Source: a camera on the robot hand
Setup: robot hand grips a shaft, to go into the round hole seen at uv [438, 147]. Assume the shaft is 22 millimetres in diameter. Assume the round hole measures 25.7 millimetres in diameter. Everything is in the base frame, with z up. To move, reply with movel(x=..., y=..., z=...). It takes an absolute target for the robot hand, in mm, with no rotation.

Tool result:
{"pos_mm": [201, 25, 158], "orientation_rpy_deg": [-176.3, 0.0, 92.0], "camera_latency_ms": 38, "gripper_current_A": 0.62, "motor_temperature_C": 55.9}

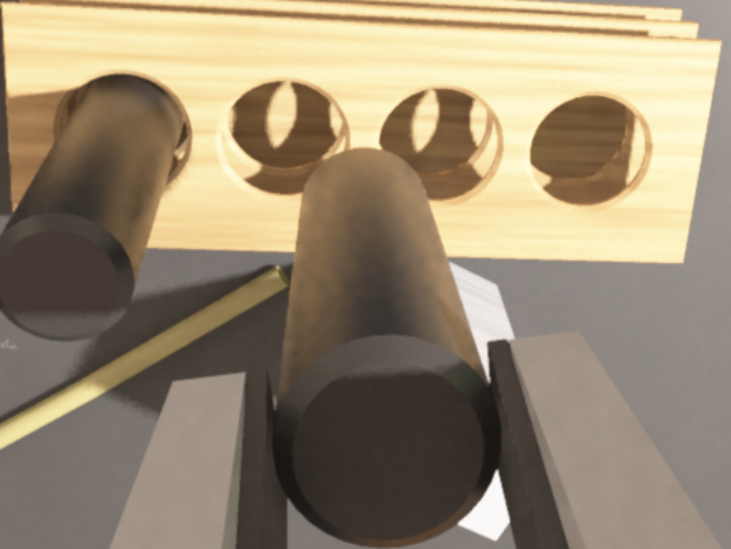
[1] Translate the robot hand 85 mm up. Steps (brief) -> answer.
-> Now at [201, 25, 158]
Move by [0, 0, 85]
x: 201 + 0 = 201
y: 25 + 0 = 25
z: 158 + 85 = 243
Answer: movel(x=201, y=25, z=243)
